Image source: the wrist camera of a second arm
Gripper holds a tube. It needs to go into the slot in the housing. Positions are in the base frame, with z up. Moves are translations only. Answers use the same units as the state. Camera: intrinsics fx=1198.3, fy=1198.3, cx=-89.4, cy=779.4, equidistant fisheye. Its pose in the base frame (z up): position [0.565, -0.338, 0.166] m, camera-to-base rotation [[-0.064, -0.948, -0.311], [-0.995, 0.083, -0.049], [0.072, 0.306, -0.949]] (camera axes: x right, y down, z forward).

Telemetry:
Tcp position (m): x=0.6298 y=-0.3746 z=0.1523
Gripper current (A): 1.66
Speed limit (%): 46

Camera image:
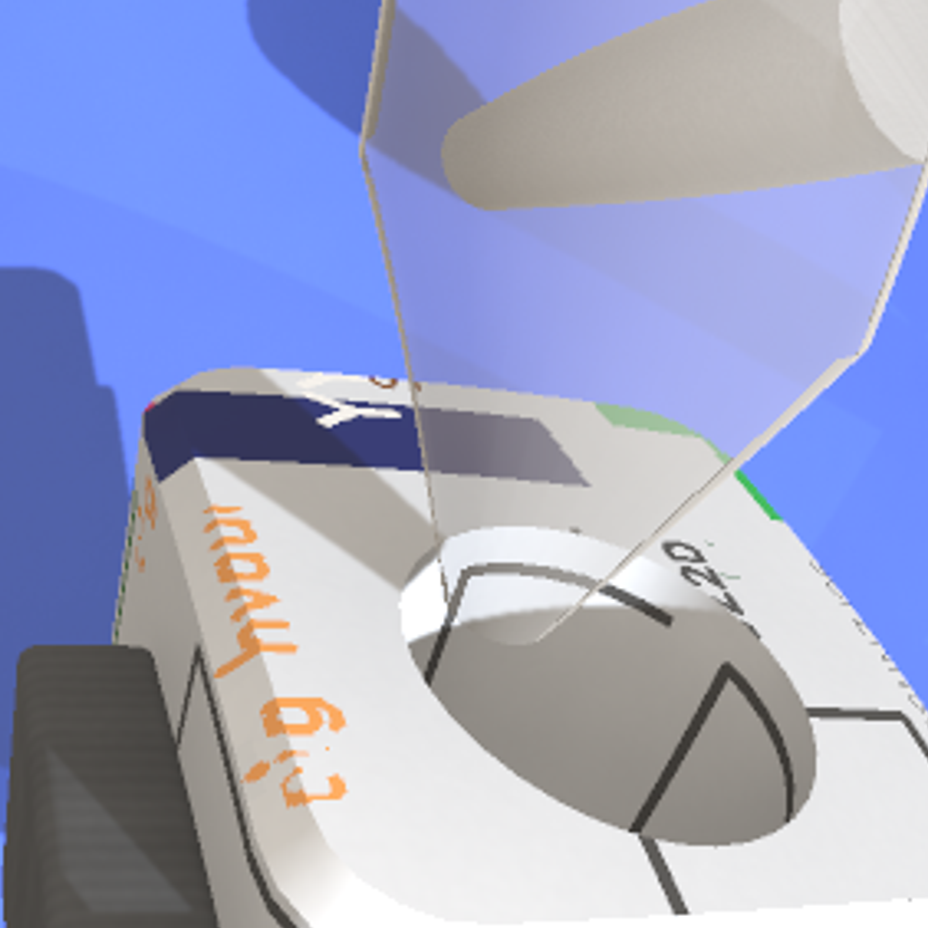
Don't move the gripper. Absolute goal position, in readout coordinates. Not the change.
x=0.6298 y=-0.3746 z=0.1523
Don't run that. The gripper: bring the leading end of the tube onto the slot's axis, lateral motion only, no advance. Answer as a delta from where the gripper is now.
x=-0.0019 y=-0.0065 z=0.0032
